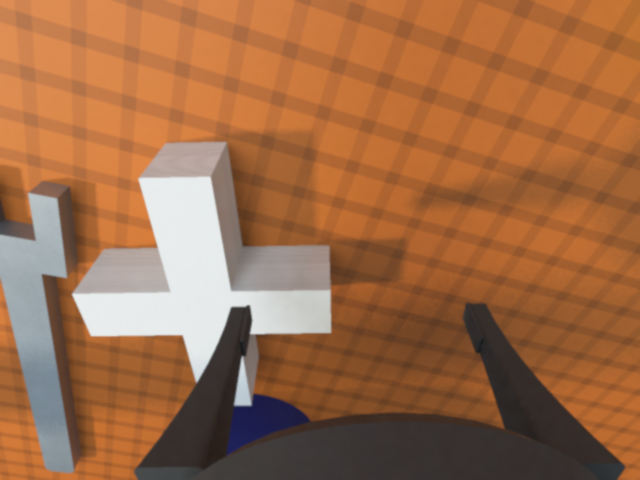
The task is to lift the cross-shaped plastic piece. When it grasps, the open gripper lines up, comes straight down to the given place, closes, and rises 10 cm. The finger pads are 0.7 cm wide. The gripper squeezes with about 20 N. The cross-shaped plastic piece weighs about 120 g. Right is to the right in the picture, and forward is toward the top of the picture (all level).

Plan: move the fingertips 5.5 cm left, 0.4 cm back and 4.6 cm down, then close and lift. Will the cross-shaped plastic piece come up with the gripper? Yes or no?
Yes
